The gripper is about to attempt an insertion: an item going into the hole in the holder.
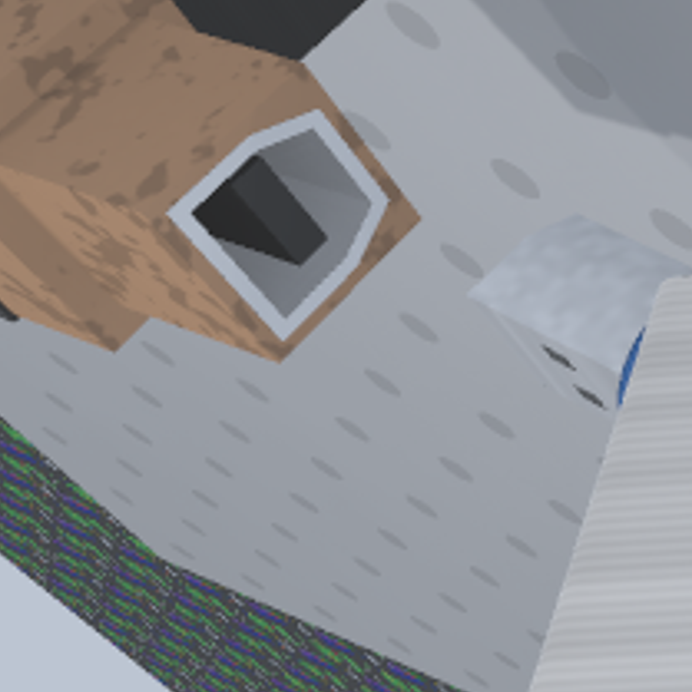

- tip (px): (549, 291)
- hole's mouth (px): (291, 216)
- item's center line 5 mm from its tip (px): (613, 323)
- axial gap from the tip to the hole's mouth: 12.4 mm
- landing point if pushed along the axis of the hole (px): (384, 237)
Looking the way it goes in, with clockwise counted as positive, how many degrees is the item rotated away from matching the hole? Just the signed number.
-2.2
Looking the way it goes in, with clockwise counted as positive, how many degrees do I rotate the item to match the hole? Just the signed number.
+2.2
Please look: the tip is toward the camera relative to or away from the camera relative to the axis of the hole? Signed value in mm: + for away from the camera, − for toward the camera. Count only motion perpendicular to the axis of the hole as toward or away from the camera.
+6.0
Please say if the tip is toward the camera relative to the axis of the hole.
no
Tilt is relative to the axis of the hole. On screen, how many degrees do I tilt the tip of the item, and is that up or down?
6.2°, down
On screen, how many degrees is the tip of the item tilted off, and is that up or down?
6.2°, up
